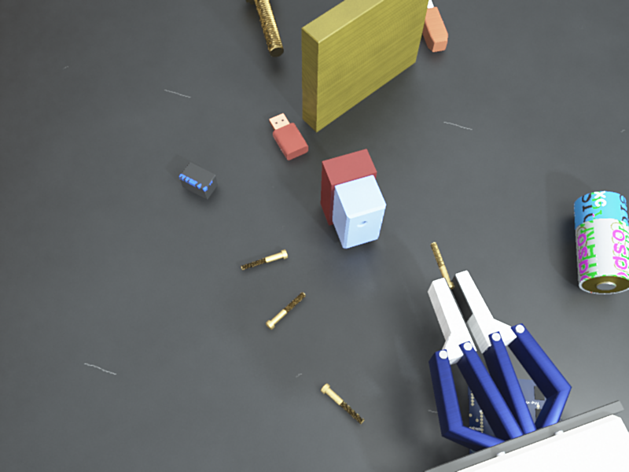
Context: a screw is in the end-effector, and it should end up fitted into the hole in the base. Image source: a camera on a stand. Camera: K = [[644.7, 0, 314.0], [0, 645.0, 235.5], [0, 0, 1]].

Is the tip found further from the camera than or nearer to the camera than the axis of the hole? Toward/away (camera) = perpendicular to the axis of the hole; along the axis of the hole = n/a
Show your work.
Tip at [433, 244], hole at [362, 224]
Gap along the axis ≈ 26.7 mm
Pushed straight in, it lands at [417, 208]
Its miss has a component of 7.4 px further from the camera
Scale that way ≈ 0.61 px/mm
Offset = 7.4 / 0.61 = 12.1 mm
Answer: further
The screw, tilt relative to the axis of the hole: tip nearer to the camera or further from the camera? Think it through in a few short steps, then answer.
If it were straight, the screw would be seen about 71° from end-on
It's seen about 64° from end-on
Its rear end leans 71 - 64 = 7° nearer to the camera, so its tip points further from the camera
Answer: further
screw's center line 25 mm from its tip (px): [446, 278]
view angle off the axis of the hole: 67 degrees
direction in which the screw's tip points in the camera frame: [-0.23, -0.84, 0.50]
